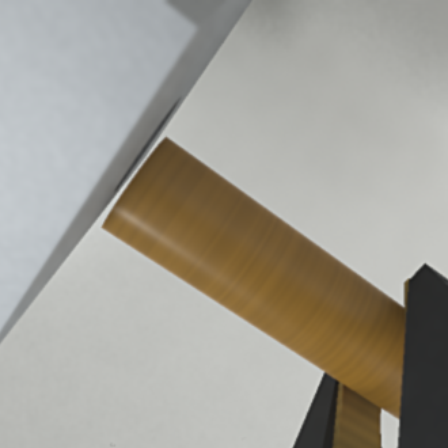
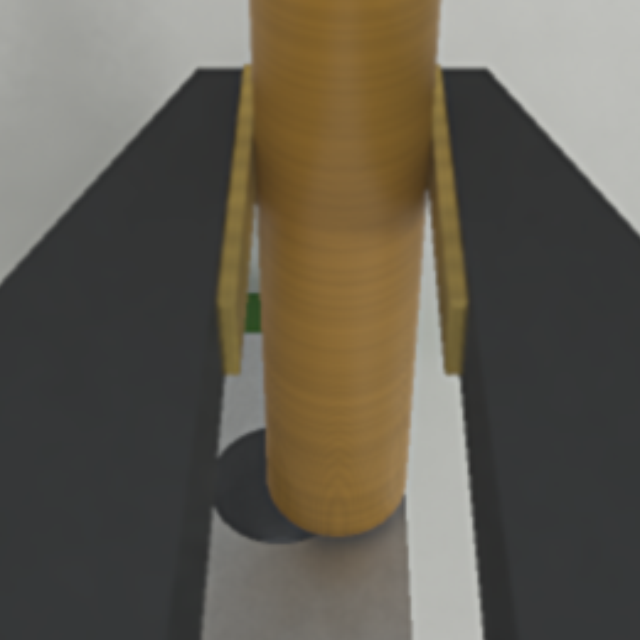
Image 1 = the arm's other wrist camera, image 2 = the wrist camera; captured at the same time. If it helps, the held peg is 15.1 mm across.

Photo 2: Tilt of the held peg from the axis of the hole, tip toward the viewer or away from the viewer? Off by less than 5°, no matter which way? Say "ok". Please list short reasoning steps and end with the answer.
Tip at (337, 474)
50 mm back along its center line: (343, 110)
If it were straight, that would be at (353, 96)
The difference has a component of 13.2 px toward the viewer
At about 6.98 px/mm, that's 13.2 / 6.98 = 1.9 mm
Its rear end leans asin(1.9 / 50) = 2° that way, so its tip points away from the viewer
Answer: ok
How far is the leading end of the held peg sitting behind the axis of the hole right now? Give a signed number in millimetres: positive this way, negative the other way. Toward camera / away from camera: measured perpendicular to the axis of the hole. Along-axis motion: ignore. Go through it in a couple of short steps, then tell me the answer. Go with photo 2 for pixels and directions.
Photo 2: tip at (337, 474), hole at (280, 482)
Photo 1: tip at (134, 182), hole at (148, 144)
Let g be the gap along the axis, d the offset away from photo 2's camera, and s the offset to the right in photo 2
s ≈ 6.1 mm
In photo 2 it looks 0.8 mm out along the axis: 0.61 g + 0.8 d - 0.03 s = 0.8
In photo 1 it looks 1.3 mm out along the axis: 1.0 g + 0.03 d + 0.01 s = 1.3
Solving: g = 1.2 mm, d = 0.3 mm
Answer: 0.3
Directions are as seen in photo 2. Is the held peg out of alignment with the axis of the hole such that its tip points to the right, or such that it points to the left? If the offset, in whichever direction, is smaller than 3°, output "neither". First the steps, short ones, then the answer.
Tip at (337, 474)
50 mm back along its center line: (343, 110)
If it were straight, that would be at (353, 96)
The difference has a component of 10.5 px to the left
At about 11.89 px/mm, that's 10.5 / 11.89 = 0.9 mm
Its rear end leans asin(0.9 / 50) = 1° that way, so its tip points to the right
Answer: neither
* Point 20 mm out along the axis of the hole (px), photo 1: (275, 233)
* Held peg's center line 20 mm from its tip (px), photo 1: (258, 267)
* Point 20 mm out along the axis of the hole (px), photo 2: (280, 353)
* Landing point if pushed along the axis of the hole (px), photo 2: (336, 481)
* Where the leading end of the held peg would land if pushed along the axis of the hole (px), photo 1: (126, 176)
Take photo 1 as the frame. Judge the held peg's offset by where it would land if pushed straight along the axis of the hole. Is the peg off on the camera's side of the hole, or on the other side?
the other side
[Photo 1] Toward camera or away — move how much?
3.2 mm toward the camera.
